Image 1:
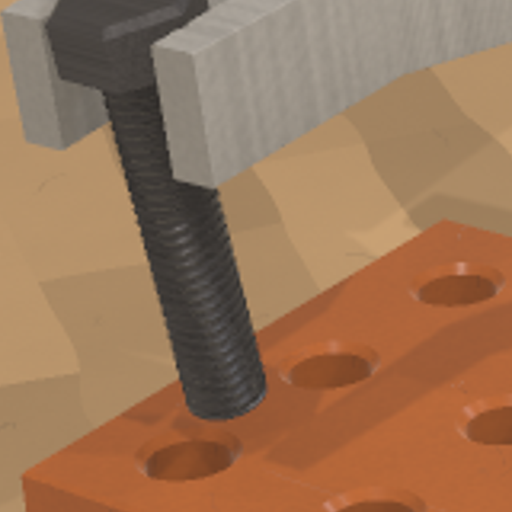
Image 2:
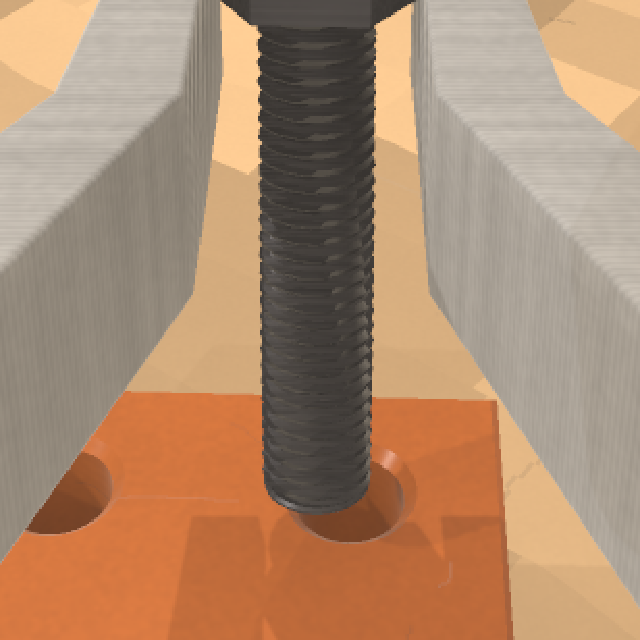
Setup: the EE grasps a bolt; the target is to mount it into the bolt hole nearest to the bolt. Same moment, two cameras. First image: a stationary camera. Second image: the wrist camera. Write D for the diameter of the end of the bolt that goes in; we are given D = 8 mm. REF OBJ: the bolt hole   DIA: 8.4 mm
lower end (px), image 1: (227, 397)
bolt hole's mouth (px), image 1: (188, 453)
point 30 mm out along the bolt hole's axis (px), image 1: (154, 166)
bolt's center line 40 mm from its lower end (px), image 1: (133, 36)
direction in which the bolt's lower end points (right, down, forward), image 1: [0.12, 0.85, 0.51]
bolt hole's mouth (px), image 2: (349, 490)
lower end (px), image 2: (316, 482)
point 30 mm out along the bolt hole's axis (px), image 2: (351, 176)
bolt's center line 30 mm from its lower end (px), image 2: (316, 108)
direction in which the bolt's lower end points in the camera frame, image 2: [0.00, 0.93, 0.37]
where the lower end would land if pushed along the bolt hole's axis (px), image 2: (317, 528)
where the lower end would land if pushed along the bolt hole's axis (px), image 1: (233, 442)
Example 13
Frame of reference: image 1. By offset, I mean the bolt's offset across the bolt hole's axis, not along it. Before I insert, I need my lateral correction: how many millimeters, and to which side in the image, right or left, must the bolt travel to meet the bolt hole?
4.3 mm, left
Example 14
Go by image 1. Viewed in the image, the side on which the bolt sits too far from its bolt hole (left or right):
Right
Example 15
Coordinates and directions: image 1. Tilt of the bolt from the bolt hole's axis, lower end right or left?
right
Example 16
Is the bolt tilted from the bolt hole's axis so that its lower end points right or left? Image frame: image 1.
right
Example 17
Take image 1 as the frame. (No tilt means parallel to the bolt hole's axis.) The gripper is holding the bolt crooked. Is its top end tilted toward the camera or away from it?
toward
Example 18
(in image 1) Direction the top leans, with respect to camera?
Toward the camera.
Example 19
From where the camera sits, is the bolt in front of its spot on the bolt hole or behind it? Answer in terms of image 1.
behind
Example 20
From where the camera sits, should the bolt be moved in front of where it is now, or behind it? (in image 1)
in front
